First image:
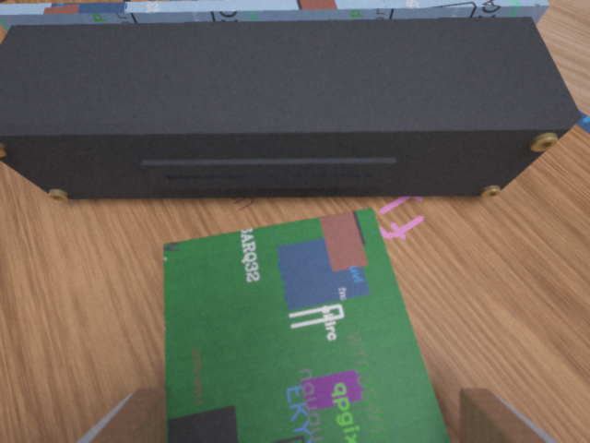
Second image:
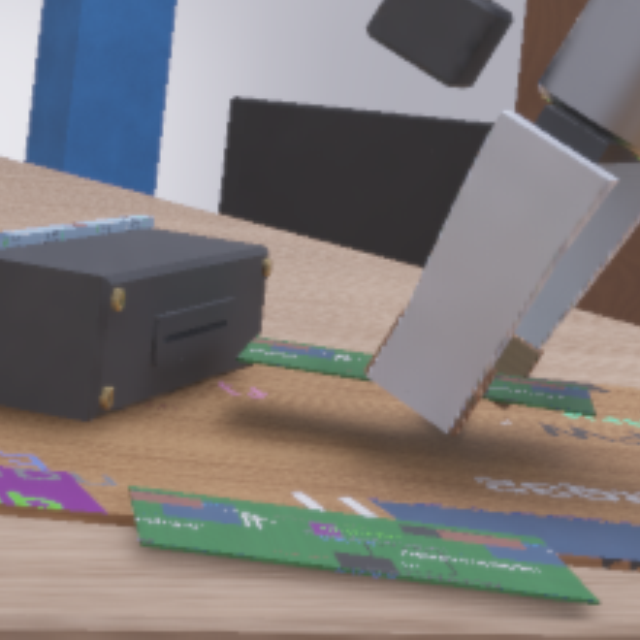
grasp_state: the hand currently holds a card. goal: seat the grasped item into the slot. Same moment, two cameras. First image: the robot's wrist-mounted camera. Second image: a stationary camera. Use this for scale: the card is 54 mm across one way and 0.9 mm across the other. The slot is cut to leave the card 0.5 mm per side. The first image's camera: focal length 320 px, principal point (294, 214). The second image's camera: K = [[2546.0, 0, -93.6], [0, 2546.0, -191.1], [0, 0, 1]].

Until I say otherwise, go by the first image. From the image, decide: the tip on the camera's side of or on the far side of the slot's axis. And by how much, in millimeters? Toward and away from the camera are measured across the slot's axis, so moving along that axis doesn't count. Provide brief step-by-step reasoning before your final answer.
The first image: tip at (270, 225), slot at (269, 176)
The second image: tip at (246, 348), slot at (196, 331)
Let g be the gap along the axis, d the offset away from the first image's camera, and s the offset to the right in the first image
s ≈ 0.8 mm
In the first image it looks 12.4 mm out along the axis: 0.85 g + 0.53 d = 12.4
In the second image it looks 2.1 mm across the axis (down is positive): 1.0 d - 0.03 s = 2.1
Solving: g = 13.3 mm, d = 2.1 mm
Answer: Far side, 2.1 mm
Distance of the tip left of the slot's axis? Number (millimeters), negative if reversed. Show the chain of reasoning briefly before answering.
Tip at (270, 225), slot at (269, 176)
Gap along the axis ≈ 13.3 mm
Pushed straight in, it lands at (272, 181)
Its miss has a component of 3.1 px right
Scale that way ≈ 3.7 px/mm
Offset = 3.1 / 3.7 = 0.8 mm
Answer: -0.8
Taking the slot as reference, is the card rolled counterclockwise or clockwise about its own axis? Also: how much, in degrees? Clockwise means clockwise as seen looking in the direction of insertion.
Clockwise, 1 deg
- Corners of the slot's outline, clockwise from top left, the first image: (168, 175), (371, 174), (369, 177), (170, 179)
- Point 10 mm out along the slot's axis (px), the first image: (268, 210)
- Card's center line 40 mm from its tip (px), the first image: (301, 403)
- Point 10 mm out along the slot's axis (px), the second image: (233, 337)
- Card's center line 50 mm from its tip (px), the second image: (444, 378)
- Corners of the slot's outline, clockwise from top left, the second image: (164, 336), (227, 319), (226, 326), (163, 343)
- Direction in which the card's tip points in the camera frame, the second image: [-0.97, -0.11, 0.23]
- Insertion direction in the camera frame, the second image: [-0.91, -0.08, 0.41]
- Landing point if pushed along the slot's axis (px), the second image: (196, 339)
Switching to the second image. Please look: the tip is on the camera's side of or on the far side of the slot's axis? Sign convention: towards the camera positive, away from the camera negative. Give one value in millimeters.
-0.9
